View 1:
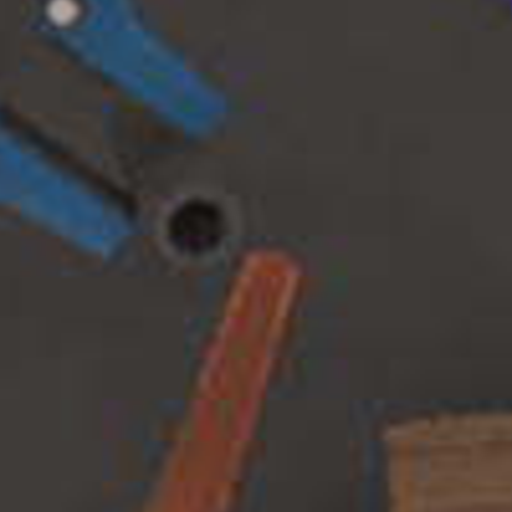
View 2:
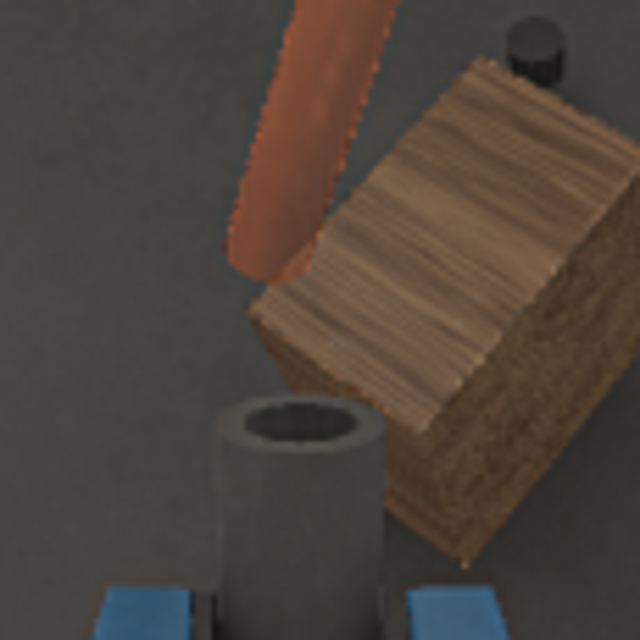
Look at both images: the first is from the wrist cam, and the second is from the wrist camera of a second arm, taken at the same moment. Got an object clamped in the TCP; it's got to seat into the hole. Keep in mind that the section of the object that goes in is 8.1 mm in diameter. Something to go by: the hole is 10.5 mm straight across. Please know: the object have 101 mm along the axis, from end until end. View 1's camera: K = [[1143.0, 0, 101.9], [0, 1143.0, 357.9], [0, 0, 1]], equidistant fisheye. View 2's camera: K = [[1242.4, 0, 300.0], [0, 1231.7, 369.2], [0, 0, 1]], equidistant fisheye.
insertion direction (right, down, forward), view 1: [-0.15, -0.49, 0.86]
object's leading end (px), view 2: (264, 261)
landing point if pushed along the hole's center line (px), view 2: (265, 390)
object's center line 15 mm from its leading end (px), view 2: (307, 124)
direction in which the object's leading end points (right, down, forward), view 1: [0.28, -0.49, 0.83]
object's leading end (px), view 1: (270, 270)
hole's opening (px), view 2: (300, 422)
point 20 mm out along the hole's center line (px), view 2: (300, 204)
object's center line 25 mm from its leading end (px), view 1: (245, 345)

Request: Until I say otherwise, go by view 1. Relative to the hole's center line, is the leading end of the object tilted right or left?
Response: right
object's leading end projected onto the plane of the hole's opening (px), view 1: (249, 239)

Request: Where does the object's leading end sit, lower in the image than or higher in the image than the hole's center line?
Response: lower

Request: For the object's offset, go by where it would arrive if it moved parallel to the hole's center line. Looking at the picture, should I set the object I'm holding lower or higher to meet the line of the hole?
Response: higher
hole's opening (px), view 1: (197, 227)

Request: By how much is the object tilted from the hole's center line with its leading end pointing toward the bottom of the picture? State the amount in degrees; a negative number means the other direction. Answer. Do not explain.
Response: -1.1

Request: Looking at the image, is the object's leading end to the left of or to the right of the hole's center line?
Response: right

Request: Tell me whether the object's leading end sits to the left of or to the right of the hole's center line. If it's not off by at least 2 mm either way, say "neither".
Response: right
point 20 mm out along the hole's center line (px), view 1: (227, 277)

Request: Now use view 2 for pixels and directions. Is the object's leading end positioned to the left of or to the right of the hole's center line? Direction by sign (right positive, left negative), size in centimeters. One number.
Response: -0.33

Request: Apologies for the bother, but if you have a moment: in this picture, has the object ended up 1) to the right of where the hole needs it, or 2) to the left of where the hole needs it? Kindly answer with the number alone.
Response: 2
